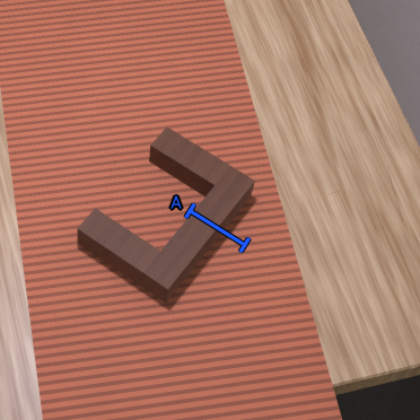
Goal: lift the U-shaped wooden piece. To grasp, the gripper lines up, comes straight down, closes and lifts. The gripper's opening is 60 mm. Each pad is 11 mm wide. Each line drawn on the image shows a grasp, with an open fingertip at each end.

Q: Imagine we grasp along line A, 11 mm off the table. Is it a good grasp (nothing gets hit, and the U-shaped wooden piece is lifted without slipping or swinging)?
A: Yes
